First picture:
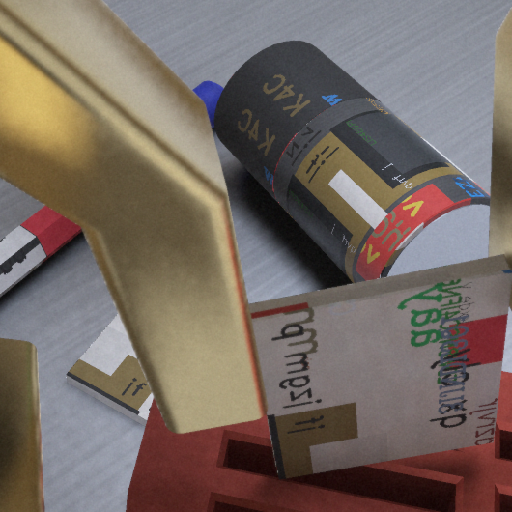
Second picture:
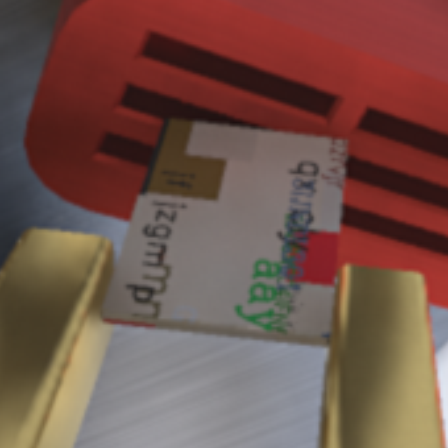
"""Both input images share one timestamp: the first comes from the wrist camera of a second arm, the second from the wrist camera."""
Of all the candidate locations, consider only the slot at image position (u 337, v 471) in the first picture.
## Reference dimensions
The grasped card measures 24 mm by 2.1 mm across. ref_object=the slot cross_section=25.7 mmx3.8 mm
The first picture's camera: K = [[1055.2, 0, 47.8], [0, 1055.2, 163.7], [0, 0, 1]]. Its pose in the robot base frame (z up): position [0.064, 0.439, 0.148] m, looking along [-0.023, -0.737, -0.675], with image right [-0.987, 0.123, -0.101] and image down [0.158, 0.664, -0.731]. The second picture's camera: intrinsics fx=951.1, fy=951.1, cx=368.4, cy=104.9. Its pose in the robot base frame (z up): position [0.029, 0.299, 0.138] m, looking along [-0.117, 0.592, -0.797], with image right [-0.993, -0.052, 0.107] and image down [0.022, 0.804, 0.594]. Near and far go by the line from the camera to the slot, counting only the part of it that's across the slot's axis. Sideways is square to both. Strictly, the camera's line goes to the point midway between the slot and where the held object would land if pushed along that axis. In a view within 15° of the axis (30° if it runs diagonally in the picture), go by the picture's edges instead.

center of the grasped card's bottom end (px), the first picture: x=382, y=453
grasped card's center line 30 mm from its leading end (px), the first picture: x=376, y=299
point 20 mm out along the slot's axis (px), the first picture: x=354, y=367
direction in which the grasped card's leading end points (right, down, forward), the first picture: [0.24, 0.67, 0.70]
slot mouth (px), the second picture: x=217, y=128
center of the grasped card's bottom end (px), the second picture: x=256, y=134
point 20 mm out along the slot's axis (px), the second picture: x=214, y=233
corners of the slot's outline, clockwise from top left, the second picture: x=127, y=86, x=311, y=146, x=299, y=166, x=117, y=108
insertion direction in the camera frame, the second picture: [-0.11, -0.59, 0.80]
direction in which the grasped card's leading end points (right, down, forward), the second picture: [0.04, -0.62, 0.78]
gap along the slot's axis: 2 mm
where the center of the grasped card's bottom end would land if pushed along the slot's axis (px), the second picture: x=256, y=125
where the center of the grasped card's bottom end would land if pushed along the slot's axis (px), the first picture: x=380, y=462
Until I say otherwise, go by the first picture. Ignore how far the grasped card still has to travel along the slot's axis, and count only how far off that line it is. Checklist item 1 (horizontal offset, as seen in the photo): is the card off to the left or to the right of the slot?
Right
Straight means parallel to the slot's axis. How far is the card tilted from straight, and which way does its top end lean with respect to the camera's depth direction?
6 degrees, top end toward the camera
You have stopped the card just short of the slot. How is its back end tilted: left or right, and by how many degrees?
Left, 6°
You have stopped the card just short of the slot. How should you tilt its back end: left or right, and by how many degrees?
Right, 6°
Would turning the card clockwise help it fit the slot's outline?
Yes.
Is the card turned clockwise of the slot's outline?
No.
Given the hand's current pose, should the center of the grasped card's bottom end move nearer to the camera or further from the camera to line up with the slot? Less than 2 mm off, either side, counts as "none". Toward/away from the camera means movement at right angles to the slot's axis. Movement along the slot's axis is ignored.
nearer
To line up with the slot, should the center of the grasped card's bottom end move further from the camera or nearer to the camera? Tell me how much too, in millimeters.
nearer, 3 mm
